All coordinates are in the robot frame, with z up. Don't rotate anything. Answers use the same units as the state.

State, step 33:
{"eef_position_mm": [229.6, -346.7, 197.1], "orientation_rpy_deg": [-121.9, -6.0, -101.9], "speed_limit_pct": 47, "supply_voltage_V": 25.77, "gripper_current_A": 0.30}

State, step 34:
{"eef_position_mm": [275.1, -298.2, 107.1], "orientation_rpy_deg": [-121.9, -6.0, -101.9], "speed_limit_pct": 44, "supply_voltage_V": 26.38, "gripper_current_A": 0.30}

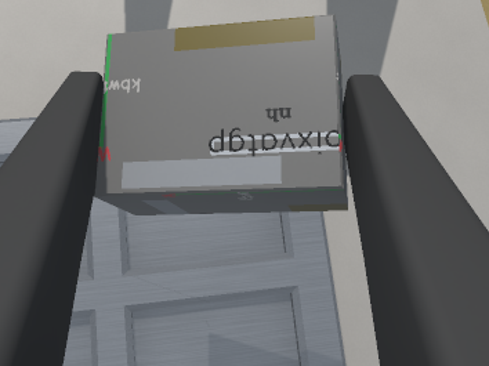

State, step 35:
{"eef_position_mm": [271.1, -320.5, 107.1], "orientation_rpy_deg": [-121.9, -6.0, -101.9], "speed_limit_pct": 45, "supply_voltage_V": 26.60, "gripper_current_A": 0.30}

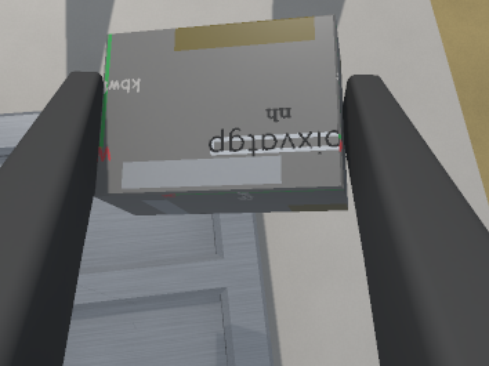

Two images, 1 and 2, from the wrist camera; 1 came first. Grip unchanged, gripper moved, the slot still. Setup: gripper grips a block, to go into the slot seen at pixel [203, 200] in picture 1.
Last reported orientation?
[-121.9, -6.0, -101.9]
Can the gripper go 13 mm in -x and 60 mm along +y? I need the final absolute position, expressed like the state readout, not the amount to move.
[258.1, -260.5, 107.1]
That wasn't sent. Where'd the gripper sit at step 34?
[275.1, -298.2, 107.1]
